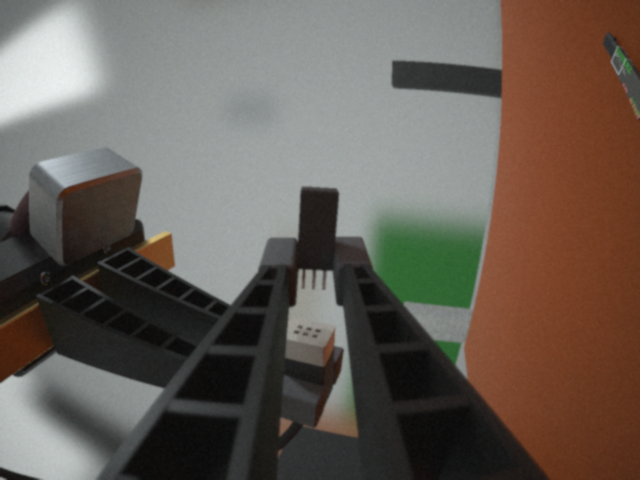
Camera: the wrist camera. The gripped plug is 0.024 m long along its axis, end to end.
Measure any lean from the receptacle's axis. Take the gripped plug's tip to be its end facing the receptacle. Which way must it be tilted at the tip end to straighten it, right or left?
right
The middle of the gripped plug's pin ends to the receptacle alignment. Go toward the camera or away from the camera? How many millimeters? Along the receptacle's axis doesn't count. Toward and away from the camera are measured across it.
toward, 1.6 mm
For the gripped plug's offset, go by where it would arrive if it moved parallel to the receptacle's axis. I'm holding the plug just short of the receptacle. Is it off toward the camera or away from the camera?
It's off away from the camera.
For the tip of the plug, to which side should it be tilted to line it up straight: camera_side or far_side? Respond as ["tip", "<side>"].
["tip", "far_side"]
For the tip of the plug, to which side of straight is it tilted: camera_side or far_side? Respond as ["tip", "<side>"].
["tip", "camera_side"]
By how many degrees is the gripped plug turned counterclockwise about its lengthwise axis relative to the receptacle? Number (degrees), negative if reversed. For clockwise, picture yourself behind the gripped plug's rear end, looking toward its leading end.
20
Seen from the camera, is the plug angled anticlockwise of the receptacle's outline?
Yes
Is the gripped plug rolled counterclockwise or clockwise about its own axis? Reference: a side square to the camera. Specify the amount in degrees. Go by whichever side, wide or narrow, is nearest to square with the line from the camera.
counterclockwise, 2 degrees
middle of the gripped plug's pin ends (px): [313, 286]
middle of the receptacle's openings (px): [307, 331]
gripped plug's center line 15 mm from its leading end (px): [317, 228]
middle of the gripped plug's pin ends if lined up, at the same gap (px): [307, 289]
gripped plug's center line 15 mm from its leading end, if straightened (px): [313, 229]
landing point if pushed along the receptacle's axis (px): [313, 327]
